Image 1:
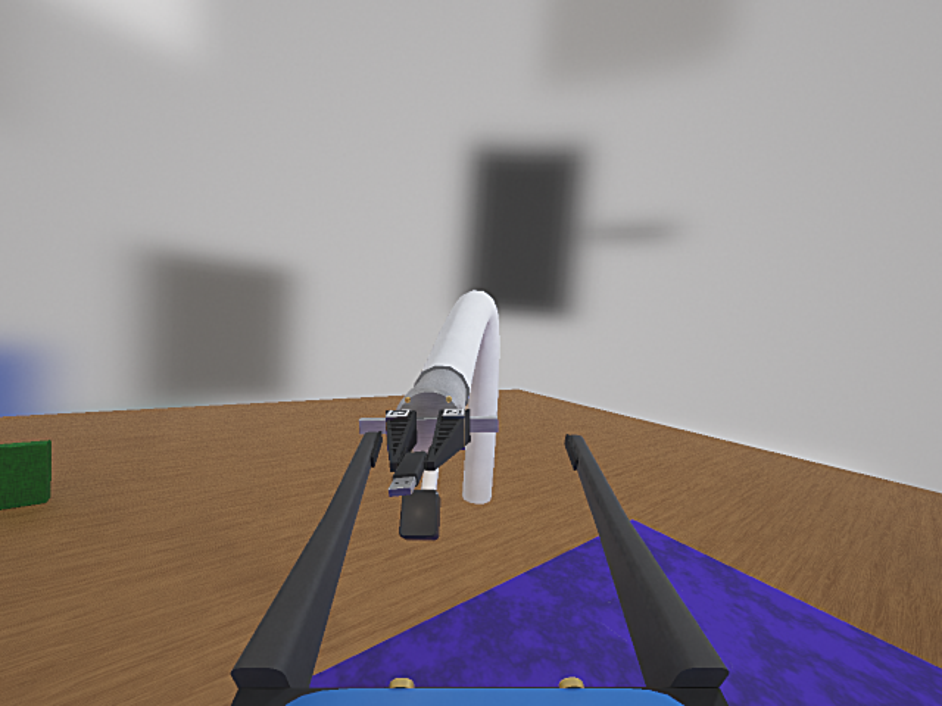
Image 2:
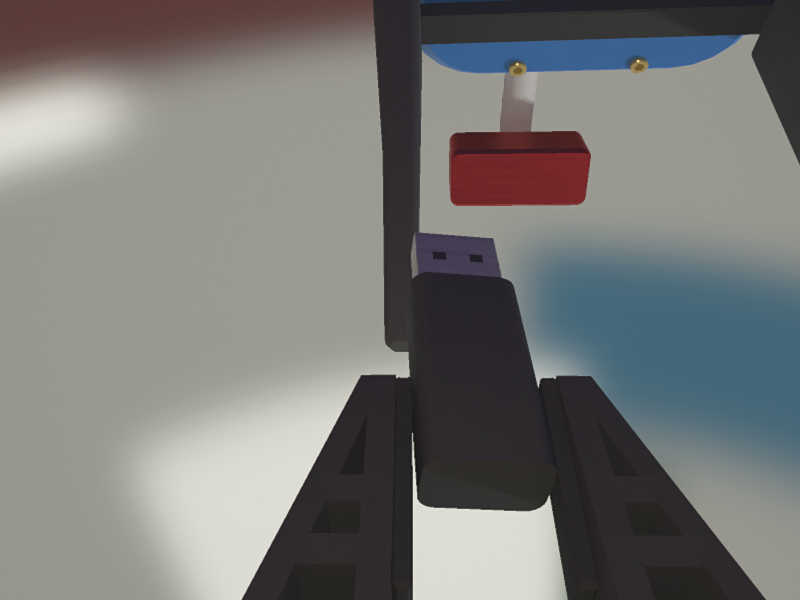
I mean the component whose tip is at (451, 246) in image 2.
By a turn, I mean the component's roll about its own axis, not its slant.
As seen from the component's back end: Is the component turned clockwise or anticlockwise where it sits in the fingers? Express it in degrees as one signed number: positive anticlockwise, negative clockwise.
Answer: -7
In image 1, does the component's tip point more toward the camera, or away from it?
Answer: Toward
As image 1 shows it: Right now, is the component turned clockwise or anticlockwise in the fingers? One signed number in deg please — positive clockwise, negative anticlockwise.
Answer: -7
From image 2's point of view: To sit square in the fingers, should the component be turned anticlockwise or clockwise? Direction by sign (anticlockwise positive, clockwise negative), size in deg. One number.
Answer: +7
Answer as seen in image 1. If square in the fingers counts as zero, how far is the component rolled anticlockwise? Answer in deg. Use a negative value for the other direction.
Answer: +7
